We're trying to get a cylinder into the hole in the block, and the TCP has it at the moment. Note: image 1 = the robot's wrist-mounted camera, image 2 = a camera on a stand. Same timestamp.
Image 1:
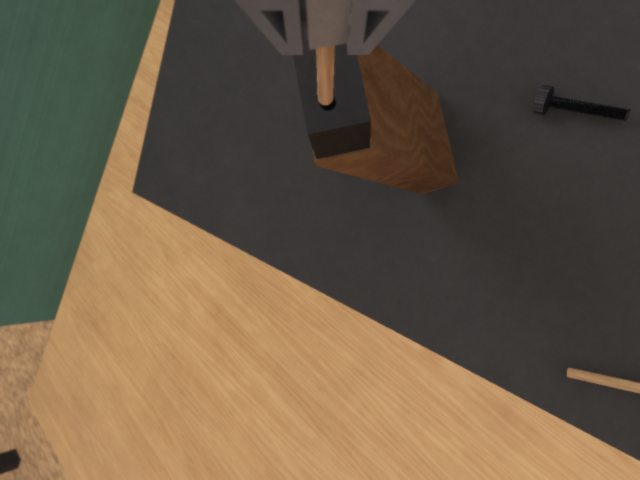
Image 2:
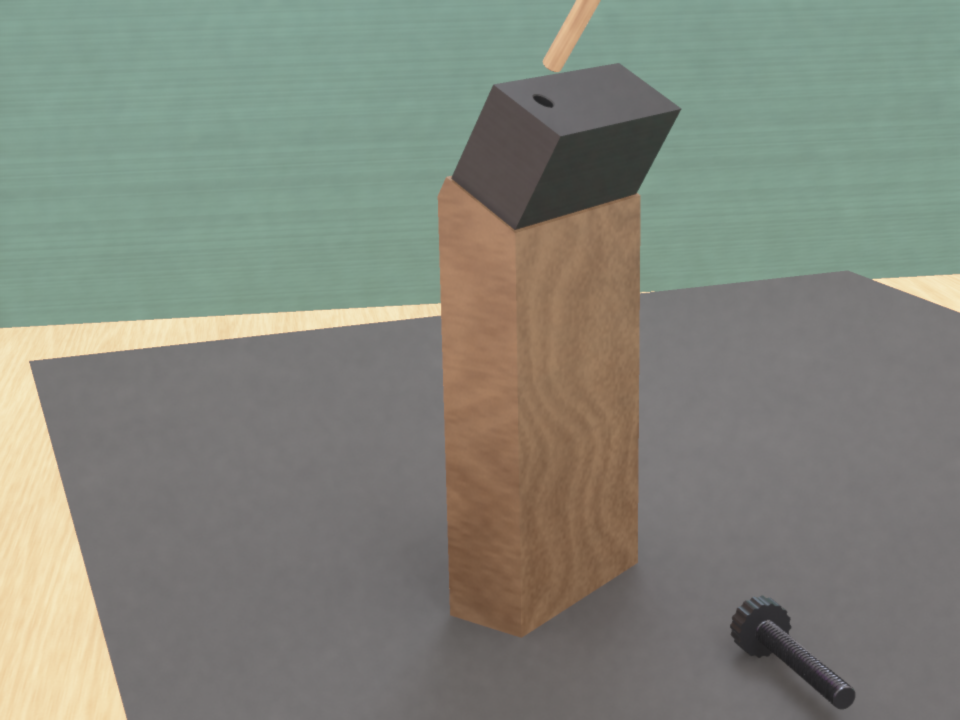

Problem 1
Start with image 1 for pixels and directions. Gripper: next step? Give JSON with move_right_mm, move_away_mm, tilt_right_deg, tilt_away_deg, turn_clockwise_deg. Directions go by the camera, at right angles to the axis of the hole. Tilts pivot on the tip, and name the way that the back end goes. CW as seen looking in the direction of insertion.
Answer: {"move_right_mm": 0.6, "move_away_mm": 2.7, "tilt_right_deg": -5, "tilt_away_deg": 1, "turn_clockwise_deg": 0}

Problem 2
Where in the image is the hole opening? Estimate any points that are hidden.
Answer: (328, 102)

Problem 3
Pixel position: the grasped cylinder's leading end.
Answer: (325, 98)

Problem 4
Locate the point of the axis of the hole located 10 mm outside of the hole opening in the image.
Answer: (325, 89)

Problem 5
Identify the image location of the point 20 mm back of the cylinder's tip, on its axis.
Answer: (325, 66)

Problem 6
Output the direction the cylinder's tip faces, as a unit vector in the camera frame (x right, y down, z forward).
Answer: [0.00, 0.12, 0.99]

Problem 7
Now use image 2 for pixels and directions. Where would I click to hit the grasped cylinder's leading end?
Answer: (551, 66)

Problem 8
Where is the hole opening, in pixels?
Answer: (543, 100)

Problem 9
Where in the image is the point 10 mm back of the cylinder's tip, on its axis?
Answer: (571, 31)

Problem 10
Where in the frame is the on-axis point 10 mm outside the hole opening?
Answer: (561, 64)

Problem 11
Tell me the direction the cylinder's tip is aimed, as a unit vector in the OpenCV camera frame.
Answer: [-0.43, 0.69, 0.58]

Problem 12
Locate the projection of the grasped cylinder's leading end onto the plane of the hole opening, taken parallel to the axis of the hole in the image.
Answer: (535, 100)

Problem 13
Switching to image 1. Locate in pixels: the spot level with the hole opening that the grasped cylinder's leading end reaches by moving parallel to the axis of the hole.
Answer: (327, 110)
